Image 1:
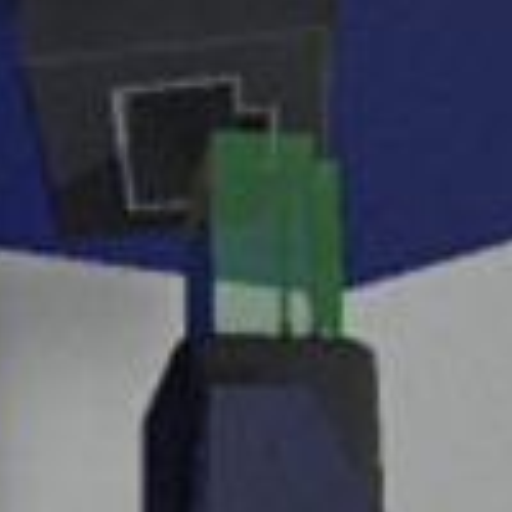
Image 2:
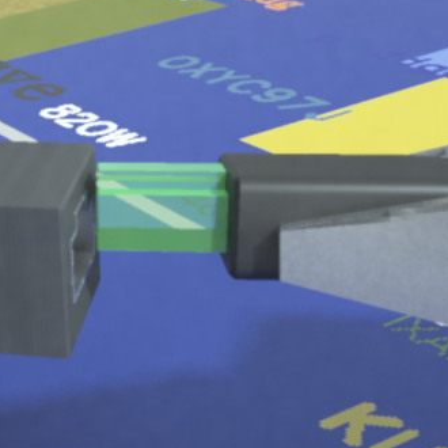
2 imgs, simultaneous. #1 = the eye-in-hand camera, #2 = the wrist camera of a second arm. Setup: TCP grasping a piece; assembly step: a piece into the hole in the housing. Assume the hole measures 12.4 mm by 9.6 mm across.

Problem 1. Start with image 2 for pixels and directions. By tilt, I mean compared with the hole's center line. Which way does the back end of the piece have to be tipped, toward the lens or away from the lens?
Toward the lens
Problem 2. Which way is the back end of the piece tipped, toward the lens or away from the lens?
Away from the lens
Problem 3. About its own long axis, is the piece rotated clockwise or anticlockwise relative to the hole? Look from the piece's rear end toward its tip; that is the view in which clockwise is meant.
Clockwise
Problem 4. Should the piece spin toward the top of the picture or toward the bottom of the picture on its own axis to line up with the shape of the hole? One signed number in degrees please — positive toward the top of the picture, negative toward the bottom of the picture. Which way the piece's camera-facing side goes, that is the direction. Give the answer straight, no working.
-12
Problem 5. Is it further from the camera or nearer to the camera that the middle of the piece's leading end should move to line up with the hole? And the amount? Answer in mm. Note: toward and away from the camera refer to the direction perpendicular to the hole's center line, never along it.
Further, 0.3 mm
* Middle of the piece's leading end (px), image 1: (245, 172)
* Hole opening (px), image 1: (181, 147)
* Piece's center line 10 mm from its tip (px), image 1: (248, 309)
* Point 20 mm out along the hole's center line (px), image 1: (199, 403)
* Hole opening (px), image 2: (83, 247)
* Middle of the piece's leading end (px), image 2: (95, 211)
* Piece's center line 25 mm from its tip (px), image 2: (311, 214)
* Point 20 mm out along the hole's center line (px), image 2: (255, 256)
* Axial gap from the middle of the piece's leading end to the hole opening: 1.4 mm
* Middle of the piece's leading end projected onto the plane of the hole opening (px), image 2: (84, 211)
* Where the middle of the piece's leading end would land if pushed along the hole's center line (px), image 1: (244, 156)
